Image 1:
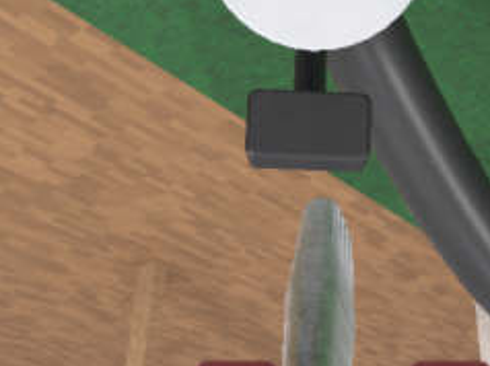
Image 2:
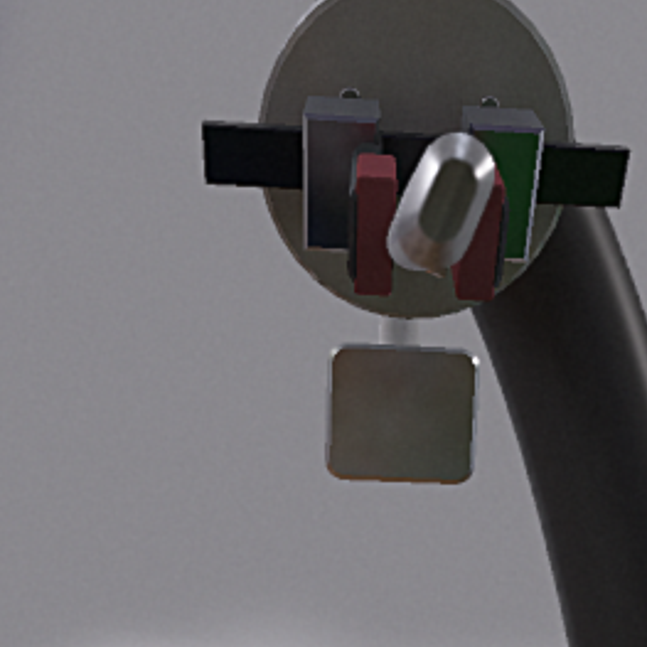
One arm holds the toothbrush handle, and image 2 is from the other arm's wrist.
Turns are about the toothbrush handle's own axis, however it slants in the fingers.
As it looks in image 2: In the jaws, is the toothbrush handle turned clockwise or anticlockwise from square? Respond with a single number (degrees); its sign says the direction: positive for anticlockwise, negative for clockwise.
-20.7
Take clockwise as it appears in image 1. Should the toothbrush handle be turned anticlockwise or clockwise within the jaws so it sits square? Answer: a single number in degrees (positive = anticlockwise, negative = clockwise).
-20.7
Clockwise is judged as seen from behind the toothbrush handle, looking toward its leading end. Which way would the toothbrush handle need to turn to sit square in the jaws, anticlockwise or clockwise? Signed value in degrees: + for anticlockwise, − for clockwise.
-20.7
